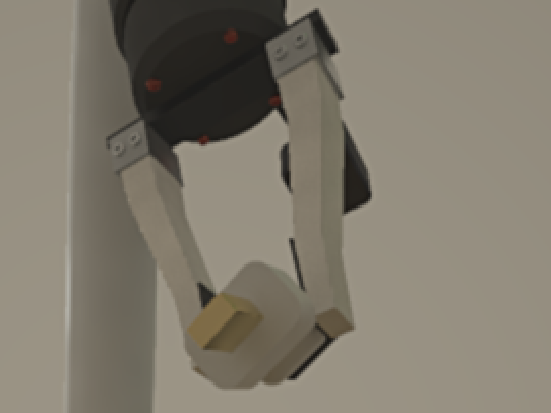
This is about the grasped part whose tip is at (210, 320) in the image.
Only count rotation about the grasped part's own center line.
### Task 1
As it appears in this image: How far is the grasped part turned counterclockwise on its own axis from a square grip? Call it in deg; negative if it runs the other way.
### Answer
23.2

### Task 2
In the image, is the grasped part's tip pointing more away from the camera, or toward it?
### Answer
toward

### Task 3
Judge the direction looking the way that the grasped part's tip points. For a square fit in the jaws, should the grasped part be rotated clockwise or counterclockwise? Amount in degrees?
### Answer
23.2° counterclockwise

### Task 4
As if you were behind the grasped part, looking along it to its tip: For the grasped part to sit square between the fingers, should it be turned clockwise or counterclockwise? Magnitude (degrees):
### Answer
23.2° counterclockwise
